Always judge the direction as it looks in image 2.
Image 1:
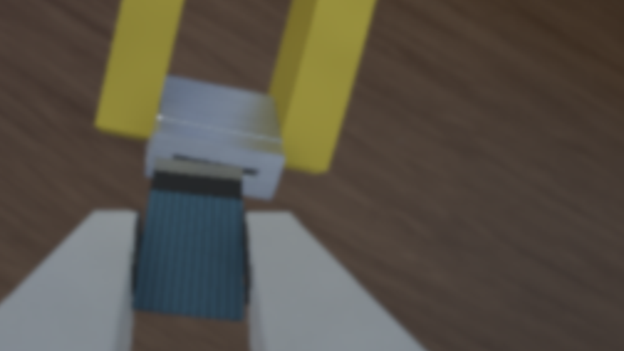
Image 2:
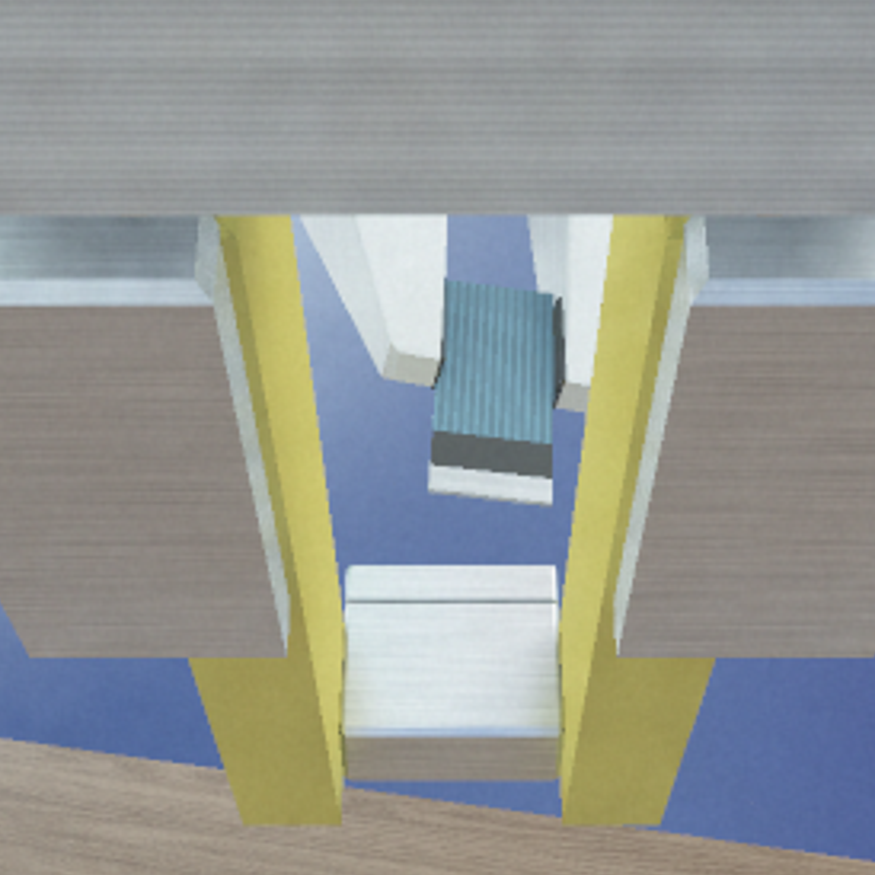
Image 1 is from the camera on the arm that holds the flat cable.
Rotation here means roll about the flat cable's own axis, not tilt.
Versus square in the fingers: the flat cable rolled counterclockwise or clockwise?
Counterclockwise
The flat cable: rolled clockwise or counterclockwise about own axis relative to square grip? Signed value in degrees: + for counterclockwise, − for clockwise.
+6
